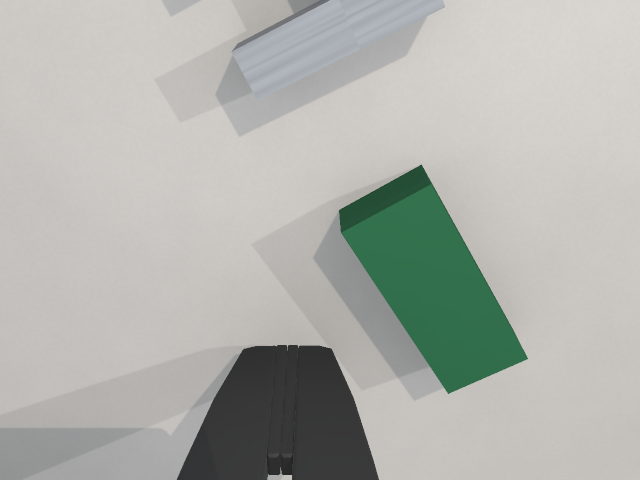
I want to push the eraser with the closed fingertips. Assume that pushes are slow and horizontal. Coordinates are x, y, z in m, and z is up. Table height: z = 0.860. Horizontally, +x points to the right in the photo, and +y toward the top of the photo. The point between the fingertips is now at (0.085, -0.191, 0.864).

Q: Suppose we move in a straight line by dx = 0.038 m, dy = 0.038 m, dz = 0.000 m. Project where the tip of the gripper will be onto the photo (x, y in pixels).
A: (461, 213)

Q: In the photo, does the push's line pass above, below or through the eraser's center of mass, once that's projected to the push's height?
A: Above it

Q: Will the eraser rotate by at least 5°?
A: Yes
